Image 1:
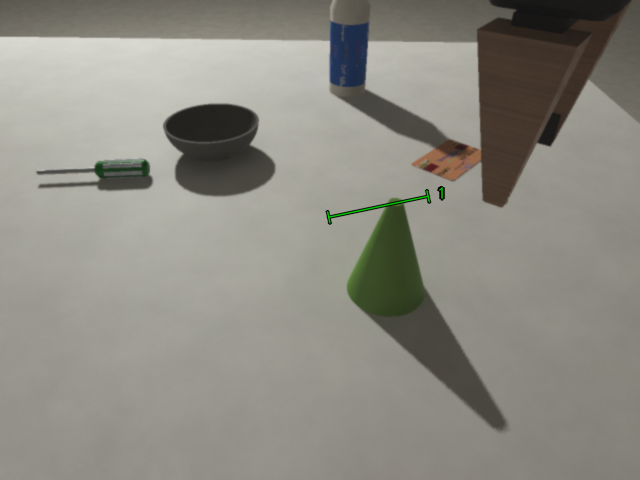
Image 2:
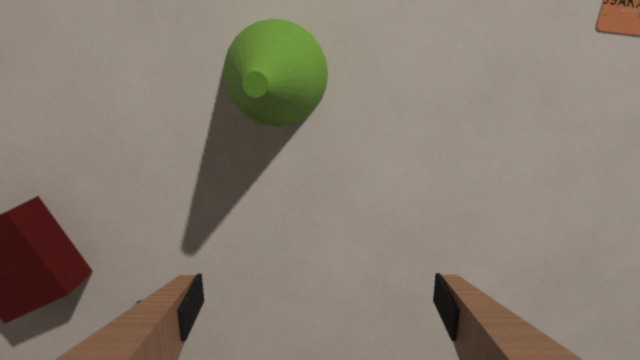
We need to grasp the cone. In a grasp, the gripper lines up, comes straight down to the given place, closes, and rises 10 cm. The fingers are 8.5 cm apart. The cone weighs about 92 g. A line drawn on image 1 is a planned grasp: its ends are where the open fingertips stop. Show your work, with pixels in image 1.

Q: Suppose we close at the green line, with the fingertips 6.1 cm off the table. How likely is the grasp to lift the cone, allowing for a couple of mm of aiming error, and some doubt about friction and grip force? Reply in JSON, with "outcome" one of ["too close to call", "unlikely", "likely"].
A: Open fingertips: [328, 217] and [428, 196]
Way in: clear.
Between the pads: nothing. They close 1.0 cm to the side of it.
Answer: {"outcome": "unlikely"}
